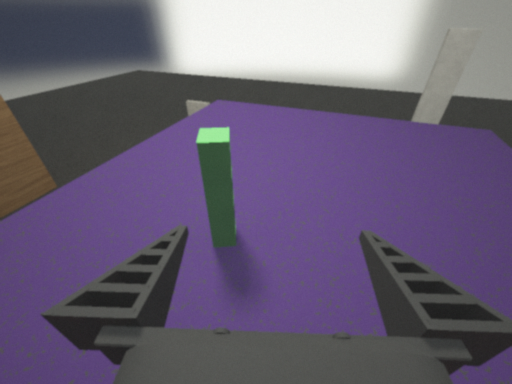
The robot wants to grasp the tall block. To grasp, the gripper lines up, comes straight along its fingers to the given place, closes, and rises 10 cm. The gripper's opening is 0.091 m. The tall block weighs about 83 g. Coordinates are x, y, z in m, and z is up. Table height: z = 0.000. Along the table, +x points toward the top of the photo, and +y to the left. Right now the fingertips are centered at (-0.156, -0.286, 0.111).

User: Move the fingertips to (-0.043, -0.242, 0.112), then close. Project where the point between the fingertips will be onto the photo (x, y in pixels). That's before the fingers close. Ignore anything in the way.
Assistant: (217, 141)

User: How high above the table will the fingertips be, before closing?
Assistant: 0.112 m

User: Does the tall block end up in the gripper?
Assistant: Yes
